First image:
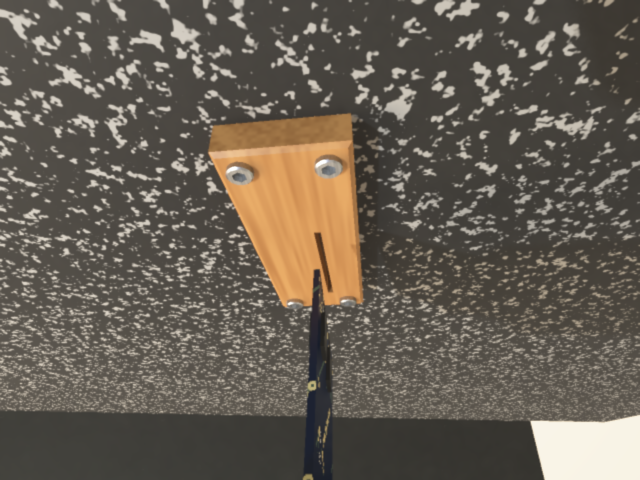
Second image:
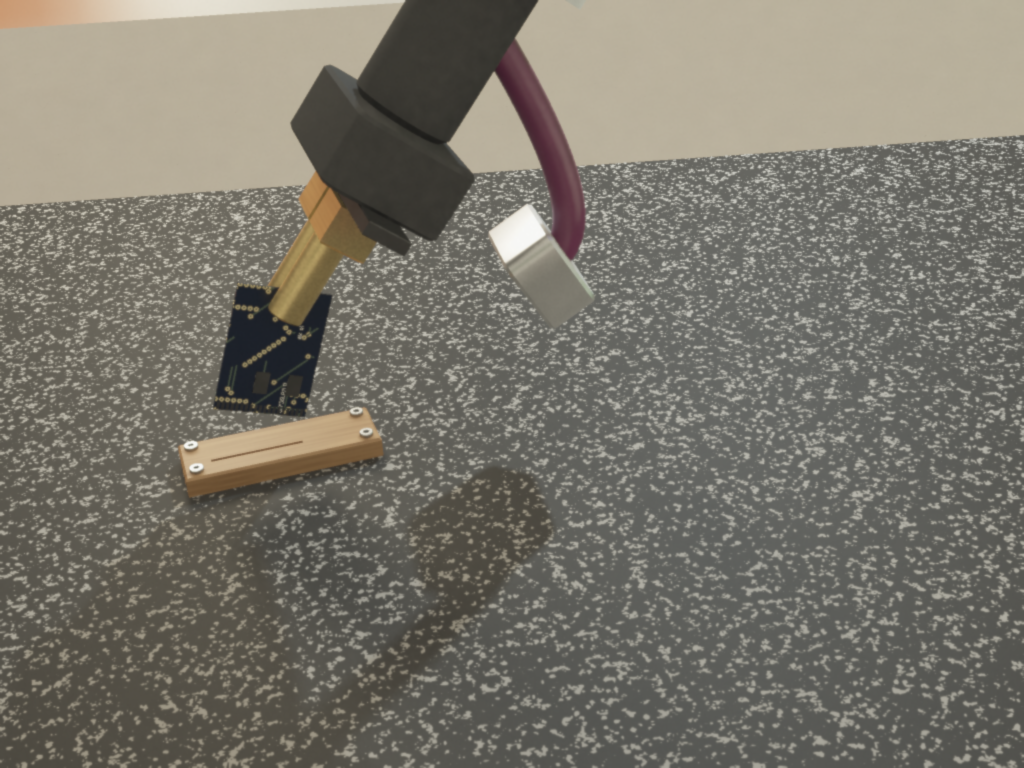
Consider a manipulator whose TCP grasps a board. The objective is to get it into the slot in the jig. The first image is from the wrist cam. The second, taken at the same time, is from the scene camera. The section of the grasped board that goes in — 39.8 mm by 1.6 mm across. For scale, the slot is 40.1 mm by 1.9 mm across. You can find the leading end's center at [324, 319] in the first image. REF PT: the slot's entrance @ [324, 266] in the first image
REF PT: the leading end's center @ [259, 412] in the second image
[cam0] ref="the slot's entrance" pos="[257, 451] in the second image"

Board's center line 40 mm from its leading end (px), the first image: [321, 468]
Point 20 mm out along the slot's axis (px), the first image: [325, 328]
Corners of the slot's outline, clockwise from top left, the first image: [313, 232], [320, 232], [333, 292], [328, 292]
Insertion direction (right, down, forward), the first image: [0.00, -0.86, 0.52]
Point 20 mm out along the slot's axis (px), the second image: [250, 411]
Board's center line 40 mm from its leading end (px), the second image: [277, 328]
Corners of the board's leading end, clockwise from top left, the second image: [212, 407], [303, 415], [304, 417], [213, 409]
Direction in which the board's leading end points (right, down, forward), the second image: [-0.26, 0.88, 0.39]
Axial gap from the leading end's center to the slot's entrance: 18.6 mm
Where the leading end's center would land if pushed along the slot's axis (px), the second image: [265, 449]
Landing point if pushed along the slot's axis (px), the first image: [323, 261]

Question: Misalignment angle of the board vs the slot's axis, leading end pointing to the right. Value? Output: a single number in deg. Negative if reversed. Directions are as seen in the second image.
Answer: -19

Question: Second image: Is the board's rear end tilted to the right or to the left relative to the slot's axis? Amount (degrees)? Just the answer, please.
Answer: Right, 19°

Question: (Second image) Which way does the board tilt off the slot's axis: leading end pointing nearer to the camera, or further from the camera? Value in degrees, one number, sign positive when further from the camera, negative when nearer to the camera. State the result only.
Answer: -1

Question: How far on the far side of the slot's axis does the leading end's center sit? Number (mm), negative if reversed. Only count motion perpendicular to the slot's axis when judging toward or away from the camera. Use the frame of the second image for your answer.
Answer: 0.3

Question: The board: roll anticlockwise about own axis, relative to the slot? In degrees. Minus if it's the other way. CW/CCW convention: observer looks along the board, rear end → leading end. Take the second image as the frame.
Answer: -1

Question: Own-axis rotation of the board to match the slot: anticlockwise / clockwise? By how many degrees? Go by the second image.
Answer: Anticlockwise, 1°

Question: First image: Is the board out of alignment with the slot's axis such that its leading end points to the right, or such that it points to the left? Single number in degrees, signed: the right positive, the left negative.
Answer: 1
